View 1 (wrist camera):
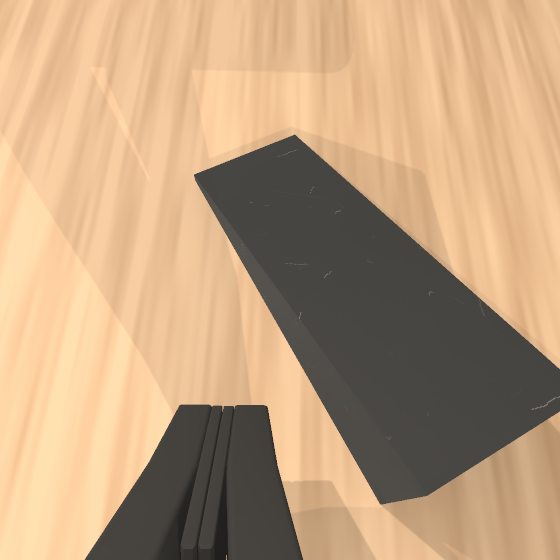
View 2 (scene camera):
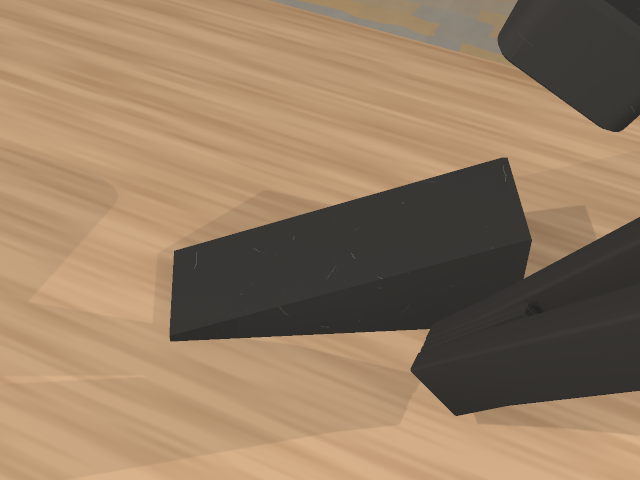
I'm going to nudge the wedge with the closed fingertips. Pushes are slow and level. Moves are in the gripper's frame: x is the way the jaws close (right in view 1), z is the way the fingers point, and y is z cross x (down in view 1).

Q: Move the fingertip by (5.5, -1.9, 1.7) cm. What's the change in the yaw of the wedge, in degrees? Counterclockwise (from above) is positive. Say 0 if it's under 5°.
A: 34
